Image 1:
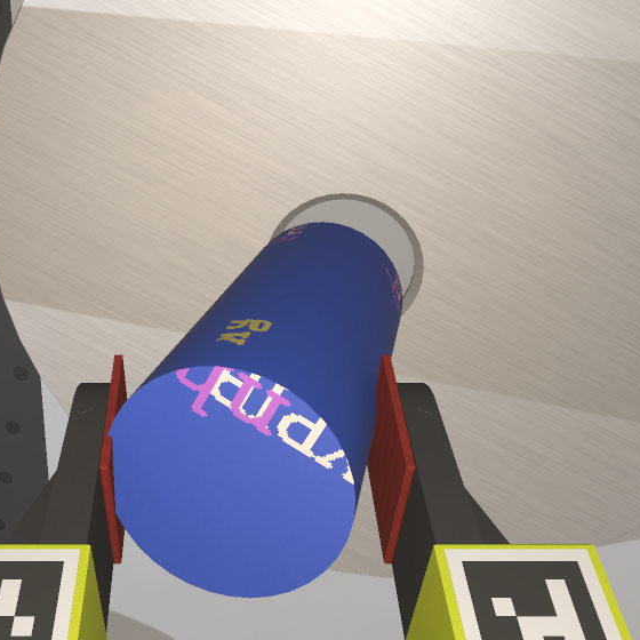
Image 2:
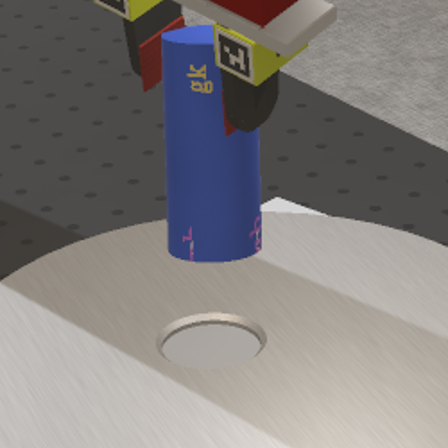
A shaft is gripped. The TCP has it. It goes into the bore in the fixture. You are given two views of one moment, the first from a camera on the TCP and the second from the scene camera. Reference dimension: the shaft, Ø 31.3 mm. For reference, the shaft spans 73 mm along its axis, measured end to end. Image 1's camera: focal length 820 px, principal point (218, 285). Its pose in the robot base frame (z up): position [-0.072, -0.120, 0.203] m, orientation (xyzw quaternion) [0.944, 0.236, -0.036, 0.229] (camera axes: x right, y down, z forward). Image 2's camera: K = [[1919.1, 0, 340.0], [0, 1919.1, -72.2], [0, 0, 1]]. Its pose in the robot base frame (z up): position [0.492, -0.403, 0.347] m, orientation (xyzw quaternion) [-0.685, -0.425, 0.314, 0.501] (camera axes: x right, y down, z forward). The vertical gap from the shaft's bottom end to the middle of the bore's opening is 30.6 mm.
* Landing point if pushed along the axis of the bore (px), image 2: (217, 329)
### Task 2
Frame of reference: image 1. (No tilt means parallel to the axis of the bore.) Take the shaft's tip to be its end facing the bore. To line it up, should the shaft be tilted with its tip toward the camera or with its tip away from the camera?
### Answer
Tilt it 6° with its tip toward the camera.
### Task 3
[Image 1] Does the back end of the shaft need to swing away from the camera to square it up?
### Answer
Yes
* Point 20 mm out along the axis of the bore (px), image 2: (209, 286)
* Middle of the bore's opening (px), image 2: (211, 340)
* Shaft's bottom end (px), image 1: (323, 298)
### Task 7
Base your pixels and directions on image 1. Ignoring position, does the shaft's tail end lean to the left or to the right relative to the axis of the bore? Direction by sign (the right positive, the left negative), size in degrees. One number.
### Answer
-7
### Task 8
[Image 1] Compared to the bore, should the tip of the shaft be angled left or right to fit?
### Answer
Left.
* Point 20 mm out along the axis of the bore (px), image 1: (339, 305)
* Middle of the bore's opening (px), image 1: (342, 268)
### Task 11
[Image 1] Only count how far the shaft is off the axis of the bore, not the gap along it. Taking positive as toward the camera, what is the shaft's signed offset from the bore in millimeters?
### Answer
+6.4 mm
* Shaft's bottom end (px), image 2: (215, 247)
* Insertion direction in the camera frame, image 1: [0.18, -0.42, 0.89]
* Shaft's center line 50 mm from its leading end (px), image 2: (210, 101)
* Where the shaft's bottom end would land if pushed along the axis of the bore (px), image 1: (331, 241)
